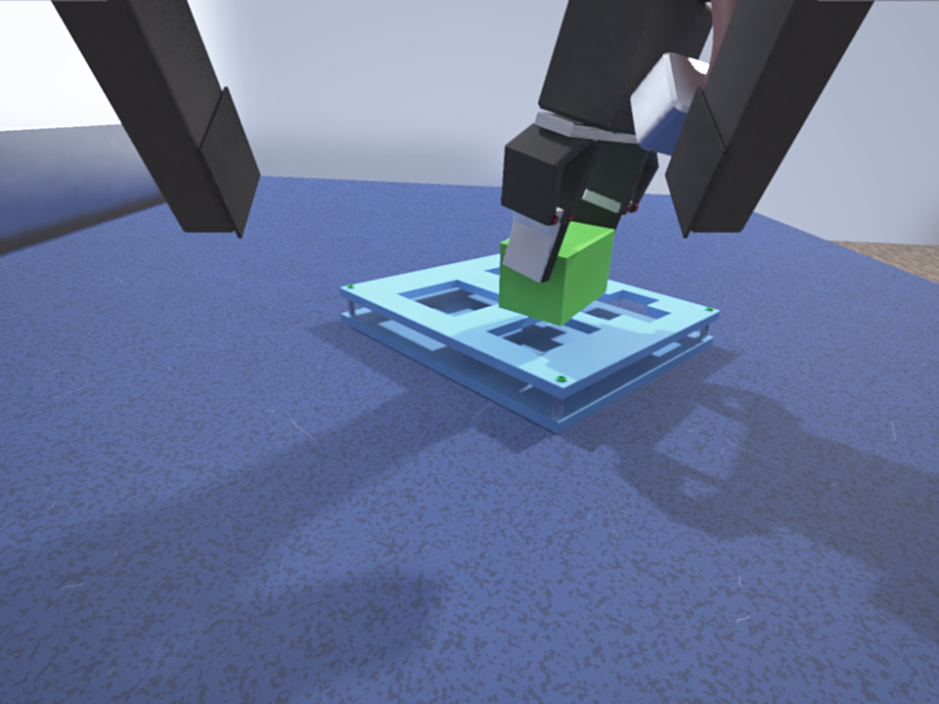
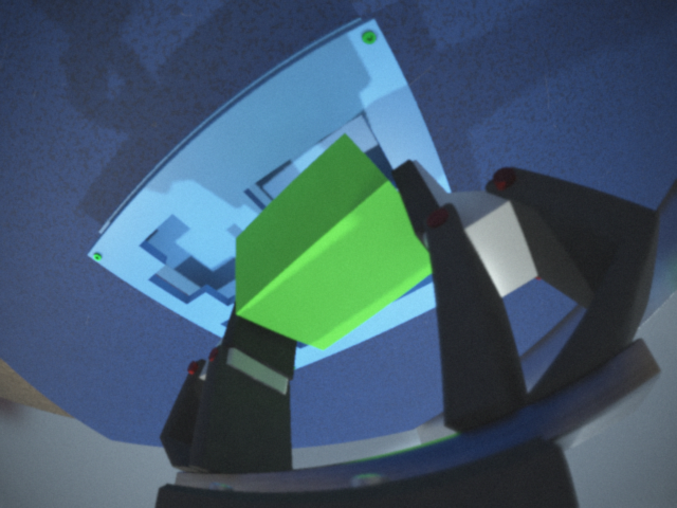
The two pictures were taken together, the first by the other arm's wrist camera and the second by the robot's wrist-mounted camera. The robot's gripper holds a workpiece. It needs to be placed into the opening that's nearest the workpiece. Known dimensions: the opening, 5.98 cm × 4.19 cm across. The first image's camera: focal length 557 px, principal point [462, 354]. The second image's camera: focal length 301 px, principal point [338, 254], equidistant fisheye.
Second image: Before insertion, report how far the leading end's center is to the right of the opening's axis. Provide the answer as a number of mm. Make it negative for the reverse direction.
-5.0
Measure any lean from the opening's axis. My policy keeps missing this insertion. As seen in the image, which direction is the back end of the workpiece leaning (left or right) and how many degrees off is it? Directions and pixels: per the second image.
Right, 4.7 degrees
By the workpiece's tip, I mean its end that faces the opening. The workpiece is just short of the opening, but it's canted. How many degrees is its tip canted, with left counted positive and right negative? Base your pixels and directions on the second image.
+4.7°
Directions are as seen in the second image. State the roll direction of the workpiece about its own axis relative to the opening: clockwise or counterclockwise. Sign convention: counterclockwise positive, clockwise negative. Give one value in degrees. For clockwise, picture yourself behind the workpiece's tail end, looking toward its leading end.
9.2
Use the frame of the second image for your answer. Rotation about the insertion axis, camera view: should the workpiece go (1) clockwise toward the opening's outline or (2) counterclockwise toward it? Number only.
1
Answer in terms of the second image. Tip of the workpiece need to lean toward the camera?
Yes
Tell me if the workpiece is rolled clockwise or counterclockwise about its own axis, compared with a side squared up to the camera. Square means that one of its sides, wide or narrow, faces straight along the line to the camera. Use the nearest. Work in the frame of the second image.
counterclockwise
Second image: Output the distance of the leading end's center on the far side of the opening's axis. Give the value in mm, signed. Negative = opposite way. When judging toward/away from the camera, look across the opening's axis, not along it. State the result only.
1.2
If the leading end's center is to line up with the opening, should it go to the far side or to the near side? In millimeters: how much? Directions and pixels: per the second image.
near side, 1.2 mm
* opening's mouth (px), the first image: [544, 330]
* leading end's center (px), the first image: [554, 299]
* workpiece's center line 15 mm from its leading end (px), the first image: [555, 275]
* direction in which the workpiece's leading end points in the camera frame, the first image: [0.01, 0.87, 0.50]
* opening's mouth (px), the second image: [325, 187]
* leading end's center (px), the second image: [321, 217]
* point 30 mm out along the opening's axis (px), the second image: [338, 230]
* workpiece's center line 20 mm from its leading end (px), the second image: [333, 248]
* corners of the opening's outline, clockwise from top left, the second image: [243, 191], [362, 114], [402, 185], [297, 245]
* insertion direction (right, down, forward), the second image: [-0.19, -0.70, 0.69]
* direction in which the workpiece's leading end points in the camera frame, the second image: [-0.25, -0.63, 0.73]
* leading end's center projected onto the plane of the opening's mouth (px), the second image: [315, 192]
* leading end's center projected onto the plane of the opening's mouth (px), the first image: [550, 328]
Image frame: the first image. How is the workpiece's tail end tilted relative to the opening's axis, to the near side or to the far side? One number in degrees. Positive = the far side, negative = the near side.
-5.7
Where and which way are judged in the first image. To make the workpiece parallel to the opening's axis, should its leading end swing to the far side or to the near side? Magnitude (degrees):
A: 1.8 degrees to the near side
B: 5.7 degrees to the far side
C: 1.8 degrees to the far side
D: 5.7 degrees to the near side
D
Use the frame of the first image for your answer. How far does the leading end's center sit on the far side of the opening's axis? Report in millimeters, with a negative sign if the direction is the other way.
3.8
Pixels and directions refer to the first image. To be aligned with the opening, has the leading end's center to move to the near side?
yes
